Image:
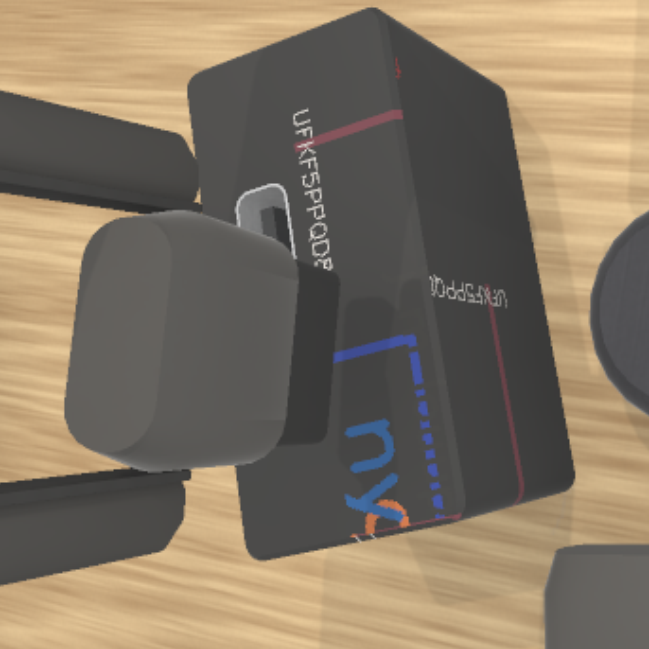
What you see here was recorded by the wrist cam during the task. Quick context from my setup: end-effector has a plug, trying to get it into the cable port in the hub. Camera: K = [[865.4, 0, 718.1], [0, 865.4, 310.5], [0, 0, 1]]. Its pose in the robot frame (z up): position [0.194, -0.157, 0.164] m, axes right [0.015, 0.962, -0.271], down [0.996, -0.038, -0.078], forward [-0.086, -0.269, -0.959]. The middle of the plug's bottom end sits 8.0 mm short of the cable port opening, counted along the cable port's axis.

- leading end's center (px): (306, 355)
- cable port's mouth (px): (270, 266)
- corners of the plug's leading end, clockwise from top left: (287, 269), (342, 270), (327, 444), (270, 442)
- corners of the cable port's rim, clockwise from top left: (236, 197), (282, 182), (305, 338), (257, 351)
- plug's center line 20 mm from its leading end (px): (196, 342)
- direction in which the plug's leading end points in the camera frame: [0.09, 0.12, 0.99]
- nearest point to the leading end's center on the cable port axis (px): (222, 258)
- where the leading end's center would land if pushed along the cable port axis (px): (350, 357)

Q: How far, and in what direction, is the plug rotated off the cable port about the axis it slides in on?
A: 14 degrees clockwise

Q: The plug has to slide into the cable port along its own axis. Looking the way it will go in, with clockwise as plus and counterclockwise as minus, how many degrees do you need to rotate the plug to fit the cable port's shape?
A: -14°

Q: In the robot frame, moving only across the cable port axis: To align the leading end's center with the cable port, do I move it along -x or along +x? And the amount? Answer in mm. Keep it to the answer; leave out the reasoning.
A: 12.9 mm -x

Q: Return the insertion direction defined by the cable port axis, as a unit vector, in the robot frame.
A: [0.00, 0.00, -1.00]

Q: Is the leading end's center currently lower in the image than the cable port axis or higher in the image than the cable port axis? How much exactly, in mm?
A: 11.1 mm lower

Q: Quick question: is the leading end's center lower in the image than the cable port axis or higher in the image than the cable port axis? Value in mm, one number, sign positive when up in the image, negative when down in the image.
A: -11.1

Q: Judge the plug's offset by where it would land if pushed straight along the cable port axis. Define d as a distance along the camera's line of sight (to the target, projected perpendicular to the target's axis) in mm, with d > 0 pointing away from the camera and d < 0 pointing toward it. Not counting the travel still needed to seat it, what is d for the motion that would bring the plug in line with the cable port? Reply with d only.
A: 15.0

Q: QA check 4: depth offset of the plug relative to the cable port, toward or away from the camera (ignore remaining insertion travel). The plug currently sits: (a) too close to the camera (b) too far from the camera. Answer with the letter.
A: a

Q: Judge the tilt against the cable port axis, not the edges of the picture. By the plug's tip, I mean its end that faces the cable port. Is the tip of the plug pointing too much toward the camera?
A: No

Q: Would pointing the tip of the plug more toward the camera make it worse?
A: No

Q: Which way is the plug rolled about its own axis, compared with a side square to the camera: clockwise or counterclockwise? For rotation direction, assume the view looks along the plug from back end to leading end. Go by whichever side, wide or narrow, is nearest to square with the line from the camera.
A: counterclockwise

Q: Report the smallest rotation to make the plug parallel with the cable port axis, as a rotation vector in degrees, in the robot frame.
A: [11, 2, 0]

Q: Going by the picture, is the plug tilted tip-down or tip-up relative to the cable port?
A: tip-down

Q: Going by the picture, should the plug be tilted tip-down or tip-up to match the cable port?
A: tip-up
